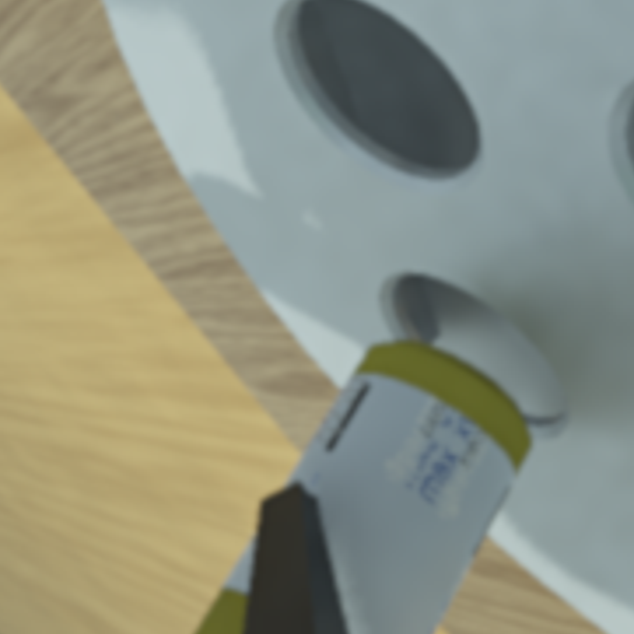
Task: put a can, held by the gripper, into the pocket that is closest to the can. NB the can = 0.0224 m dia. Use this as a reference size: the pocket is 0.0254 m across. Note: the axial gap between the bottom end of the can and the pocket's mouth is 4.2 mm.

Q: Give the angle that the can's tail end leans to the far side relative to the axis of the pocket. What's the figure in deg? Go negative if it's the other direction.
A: 3

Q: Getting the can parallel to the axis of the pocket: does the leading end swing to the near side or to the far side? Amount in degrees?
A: Far side, 3°

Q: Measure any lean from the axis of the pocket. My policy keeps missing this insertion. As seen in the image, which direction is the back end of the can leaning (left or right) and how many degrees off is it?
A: Right, 9 degrees

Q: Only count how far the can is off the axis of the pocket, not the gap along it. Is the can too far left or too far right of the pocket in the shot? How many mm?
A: Right, 1 mm

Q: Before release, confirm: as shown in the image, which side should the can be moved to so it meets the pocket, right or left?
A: Left
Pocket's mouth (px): (469, 356)
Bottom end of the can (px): (453, 386)
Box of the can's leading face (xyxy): [387, 339, 523, 432]
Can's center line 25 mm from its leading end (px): (353, 562)
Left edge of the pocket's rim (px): (389, 289)
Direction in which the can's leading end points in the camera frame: [0.56, -0.72, 0.41]
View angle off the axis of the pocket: 64°
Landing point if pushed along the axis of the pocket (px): (473, 362)
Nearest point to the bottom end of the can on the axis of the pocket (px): (449, 380)
